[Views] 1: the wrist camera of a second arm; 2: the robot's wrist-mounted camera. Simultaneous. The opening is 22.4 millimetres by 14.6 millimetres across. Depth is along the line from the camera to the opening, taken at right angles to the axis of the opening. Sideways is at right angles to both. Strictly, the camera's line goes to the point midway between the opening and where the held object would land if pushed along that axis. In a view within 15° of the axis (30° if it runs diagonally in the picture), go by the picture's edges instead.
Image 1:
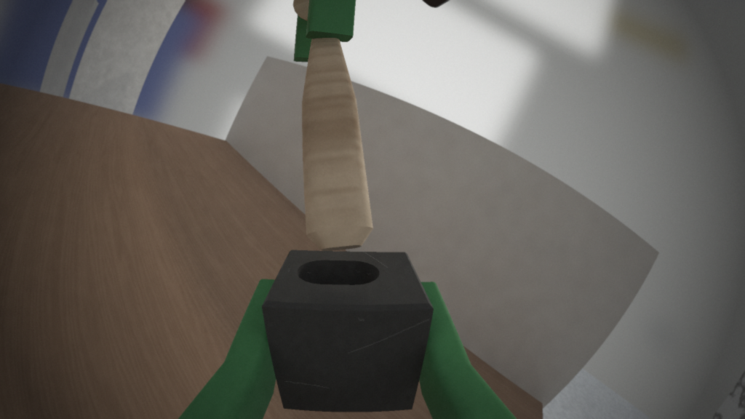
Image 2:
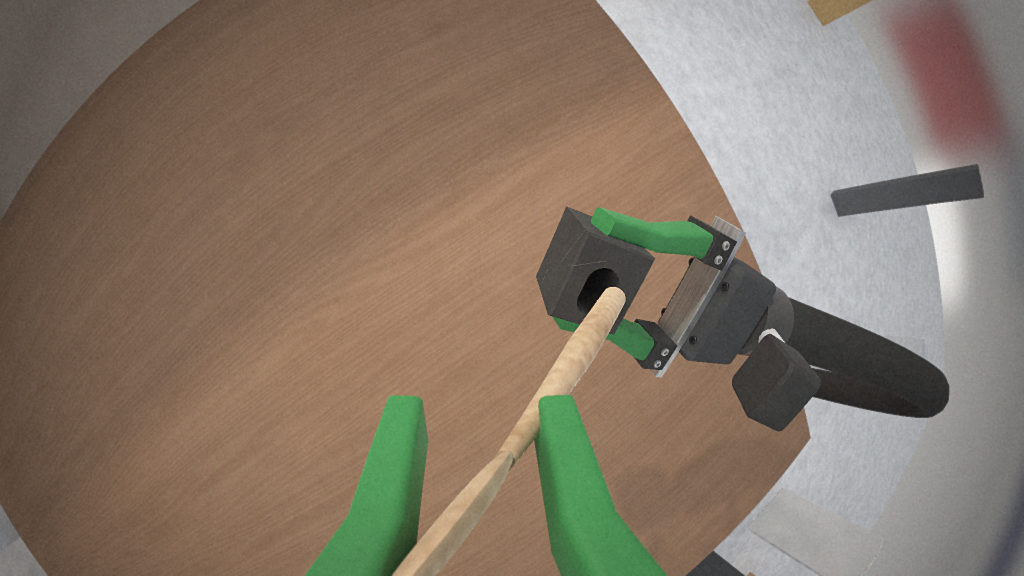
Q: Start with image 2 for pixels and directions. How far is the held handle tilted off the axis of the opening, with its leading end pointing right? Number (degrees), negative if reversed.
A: 23
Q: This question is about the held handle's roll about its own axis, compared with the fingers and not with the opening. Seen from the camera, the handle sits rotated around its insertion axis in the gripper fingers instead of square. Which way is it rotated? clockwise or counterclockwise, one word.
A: clockwise
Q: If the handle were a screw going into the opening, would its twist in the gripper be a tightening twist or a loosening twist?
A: It would be a tightening twist of 21 degrees.
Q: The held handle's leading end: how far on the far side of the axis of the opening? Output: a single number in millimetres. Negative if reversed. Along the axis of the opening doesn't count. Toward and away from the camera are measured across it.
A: 2.0
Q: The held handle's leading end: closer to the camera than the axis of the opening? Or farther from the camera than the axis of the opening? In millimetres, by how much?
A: Farther, 2.0 mm
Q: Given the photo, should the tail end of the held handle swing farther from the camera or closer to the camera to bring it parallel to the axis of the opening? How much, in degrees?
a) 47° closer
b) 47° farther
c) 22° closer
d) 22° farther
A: d
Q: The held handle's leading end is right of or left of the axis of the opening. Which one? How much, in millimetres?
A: Right, 2.5 mm
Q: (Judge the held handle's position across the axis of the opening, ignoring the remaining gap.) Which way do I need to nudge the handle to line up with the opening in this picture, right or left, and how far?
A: Left, 2.5 mm
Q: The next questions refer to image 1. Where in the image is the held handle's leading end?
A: [341, 248]
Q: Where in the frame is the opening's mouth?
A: [338, 271]
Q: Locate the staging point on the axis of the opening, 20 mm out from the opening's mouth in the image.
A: [338, 198]
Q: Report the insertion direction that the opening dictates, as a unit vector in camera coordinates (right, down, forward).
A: [-0.04, 0.97, 0.24]
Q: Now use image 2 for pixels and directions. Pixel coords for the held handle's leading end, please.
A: [611, 302]
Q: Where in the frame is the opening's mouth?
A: [598, 292]
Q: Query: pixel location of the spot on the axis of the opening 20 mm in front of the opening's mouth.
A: [612, 317]
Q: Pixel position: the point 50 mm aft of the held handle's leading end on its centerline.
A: [569, 367]
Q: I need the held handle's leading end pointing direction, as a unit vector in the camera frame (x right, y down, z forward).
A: [0.47, -0.33, 0.82]
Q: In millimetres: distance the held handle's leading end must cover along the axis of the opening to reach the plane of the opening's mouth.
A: 8.1 mm
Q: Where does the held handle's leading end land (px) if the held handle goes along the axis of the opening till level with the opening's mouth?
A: [605, 293]
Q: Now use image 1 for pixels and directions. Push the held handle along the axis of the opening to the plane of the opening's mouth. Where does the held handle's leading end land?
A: [341, 276]
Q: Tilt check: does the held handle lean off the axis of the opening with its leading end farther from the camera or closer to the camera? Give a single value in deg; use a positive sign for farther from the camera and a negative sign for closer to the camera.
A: -31
